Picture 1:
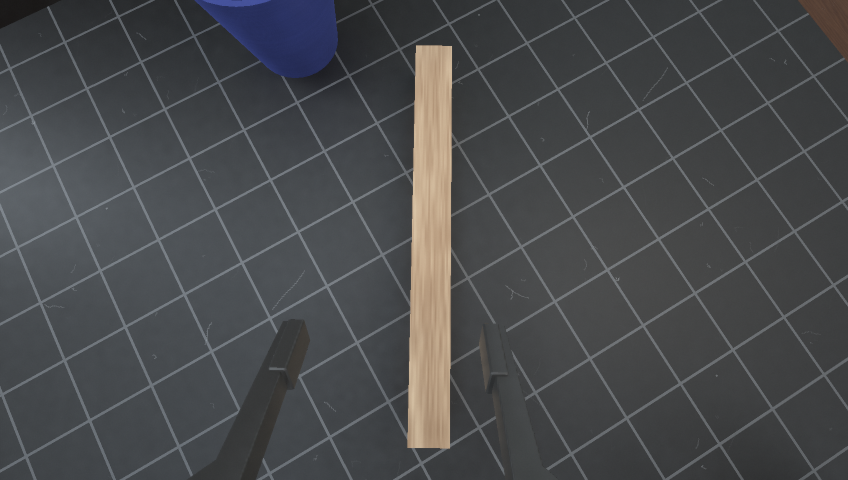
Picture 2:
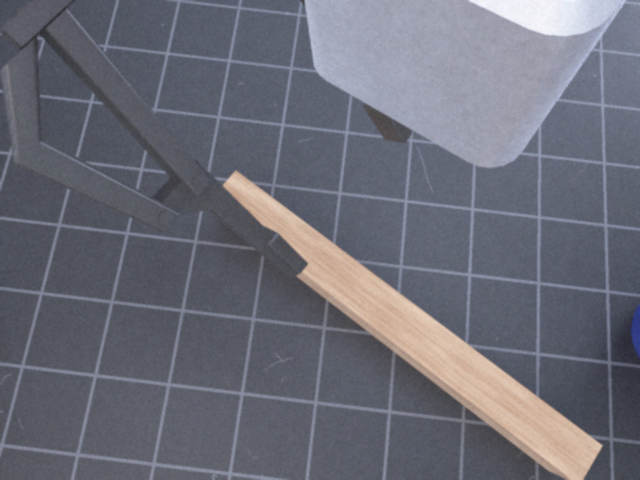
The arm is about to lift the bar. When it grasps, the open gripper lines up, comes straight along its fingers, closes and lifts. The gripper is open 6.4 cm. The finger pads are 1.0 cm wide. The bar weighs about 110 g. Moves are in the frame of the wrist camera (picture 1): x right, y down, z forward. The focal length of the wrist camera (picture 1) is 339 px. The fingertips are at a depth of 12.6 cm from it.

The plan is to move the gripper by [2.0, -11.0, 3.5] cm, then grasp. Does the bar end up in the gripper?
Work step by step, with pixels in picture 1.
Open fingertips: [375, 77] and [510, 80]
Their height above the table: 8.5 cm
Way in: clear.
Between the pads: nothing. They close 7.0 cm short of it.
Answer: No.
